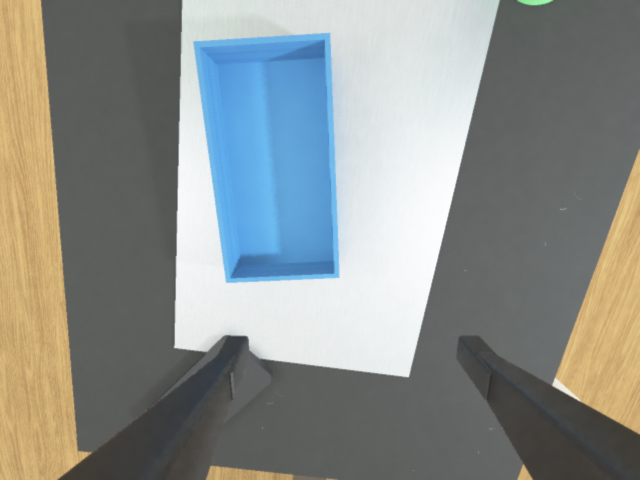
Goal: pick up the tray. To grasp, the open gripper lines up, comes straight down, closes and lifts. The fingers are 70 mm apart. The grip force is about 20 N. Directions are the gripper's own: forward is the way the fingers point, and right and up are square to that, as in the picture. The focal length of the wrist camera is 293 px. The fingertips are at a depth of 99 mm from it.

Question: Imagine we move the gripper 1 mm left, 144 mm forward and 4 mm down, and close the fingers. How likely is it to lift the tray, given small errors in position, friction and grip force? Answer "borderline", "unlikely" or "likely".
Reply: borderline
